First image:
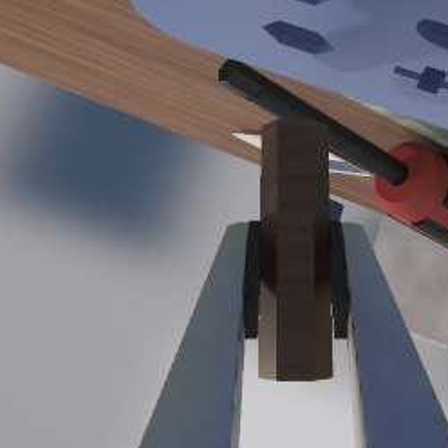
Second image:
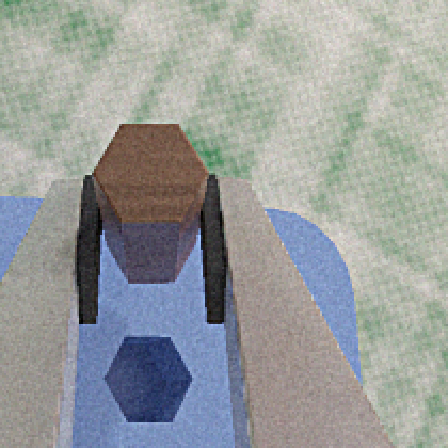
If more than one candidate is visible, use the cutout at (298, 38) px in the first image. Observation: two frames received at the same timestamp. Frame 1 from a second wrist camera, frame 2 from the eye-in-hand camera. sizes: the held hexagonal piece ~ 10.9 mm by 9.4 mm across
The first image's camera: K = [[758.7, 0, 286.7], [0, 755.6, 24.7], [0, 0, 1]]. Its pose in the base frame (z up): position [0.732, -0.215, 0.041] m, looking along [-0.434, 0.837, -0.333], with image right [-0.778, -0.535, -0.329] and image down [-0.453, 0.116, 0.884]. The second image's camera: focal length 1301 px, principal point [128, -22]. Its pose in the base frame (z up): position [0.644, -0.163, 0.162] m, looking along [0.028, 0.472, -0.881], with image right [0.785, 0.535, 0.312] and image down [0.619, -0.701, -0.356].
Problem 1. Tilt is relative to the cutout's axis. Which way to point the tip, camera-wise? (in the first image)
Toward the camera.
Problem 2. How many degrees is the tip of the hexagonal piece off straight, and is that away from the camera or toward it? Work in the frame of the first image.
2.1°, away from the camera
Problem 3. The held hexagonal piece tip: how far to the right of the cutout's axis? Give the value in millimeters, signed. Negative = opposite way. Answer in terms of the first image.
4.1
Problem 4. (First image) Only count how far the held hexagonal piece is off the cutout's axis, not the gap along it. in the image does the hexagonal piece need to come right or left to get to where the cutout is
left
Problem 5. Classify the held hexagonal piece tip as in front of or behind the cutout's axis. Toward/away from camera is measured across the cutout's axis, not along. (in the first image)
behind
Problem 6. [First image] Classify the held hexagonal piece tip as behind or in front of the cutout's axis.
behind
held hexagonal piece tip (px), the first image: [294, 125]
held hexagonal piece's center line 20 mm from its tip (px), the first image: [295, 253]
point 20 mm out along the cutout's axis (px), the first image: [251, 164]
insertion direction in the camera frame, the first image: [0.33, -0.88, 0.33]
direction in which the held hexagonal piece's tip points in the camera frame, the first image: [0.00, -0.93, 0.36]
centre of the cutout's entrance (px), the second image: [149, 378]
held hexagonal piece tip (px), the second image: [150, 243]
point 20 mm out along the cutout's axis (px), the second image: [208, 363]
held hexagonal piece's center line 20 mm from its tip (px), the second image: [150, 210]
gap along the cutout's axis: 9.5 mm
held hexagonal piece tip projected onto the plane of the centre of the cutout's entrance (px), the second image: [126, 256]
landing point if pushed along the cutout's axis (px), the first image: [313, 73]
